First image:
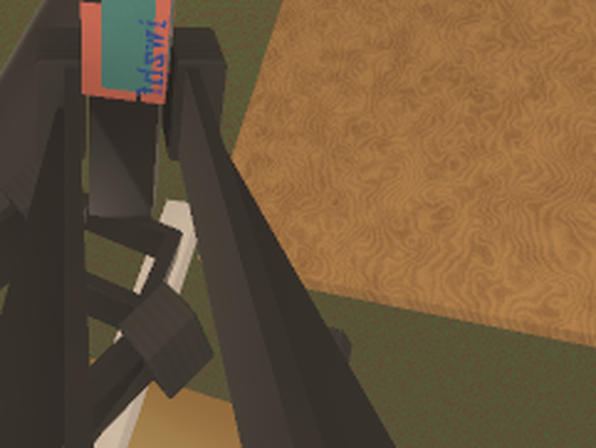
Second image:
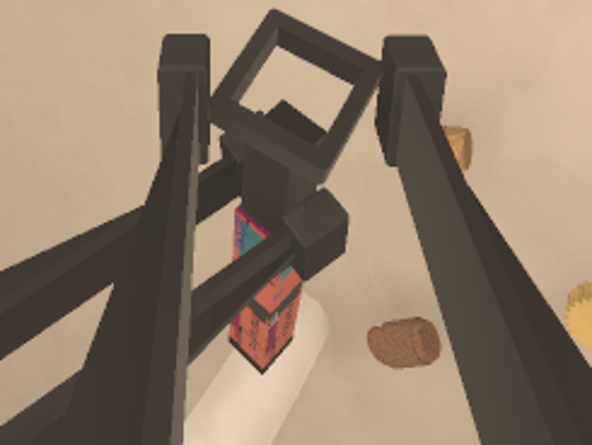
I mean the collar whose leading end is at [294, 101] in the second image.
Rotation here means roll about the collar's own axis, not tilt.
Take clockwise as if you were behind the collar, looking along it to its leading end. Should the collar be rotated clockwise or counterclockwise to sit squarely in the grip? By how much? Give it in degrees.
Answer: Counterclockwise, 31°
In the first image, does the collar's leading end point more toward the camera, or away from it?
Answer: Toward
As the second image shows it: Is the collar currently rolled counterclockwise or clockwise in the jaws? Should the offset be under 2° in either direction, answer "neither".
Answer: Clockwise
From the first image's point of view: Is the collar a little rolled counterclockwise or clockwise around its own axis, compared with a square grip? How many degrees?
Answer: Counterclockwise, 31°
